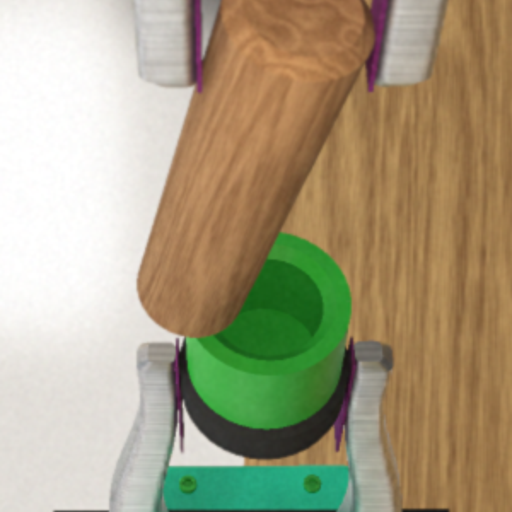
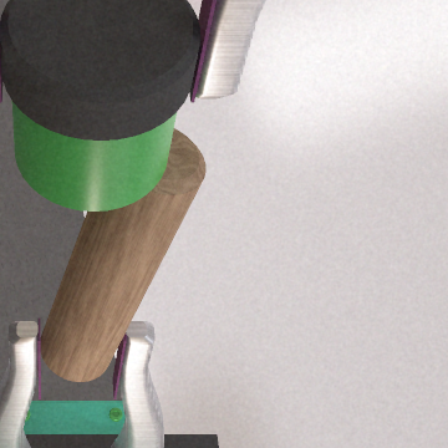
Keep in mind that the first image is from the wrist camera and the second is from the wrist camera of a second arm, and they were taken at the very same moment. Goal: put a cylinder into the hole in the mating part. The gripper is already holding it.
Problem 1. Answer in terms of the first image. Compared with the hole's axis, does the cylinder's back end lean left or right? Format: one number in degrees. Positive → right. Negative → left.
11
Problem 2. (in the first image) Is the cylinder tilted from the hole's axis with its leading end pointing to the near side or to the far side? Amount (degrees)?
Far side, 5 degrees
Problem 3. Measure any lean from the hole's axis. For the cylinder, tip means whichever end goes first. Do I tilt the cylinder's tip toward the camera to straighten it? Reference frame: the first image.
Yes.
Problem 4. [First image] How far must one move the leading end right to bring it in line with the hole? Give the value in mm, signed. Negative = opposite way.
13.8
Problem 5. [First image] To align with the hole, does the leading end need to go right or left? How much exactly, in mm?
Right, 13.8 mm
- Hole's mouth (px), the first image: [268, 299]
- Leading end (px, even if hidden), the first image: [188, 291]
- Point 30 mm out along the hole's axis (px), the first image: [274, 198]
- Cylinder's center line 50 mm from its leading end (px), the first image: [251, 134]
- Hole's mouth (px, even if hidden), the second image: [91, 147]
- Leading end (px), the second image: [162, 150]
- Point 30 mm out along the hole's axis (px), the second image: [85, 232]
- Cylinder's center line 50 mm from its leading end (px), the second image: [99, 294]
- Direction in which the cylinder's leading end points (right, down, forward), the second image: [0.19, -0.67, -0.72]
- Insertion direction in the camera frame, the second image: [0.00, -0.61, -0.80]
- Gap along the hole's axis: 1.8 mm
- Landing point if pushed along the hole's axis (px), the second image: [163, 145]
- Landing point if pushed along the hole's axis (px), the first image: [189, 297]
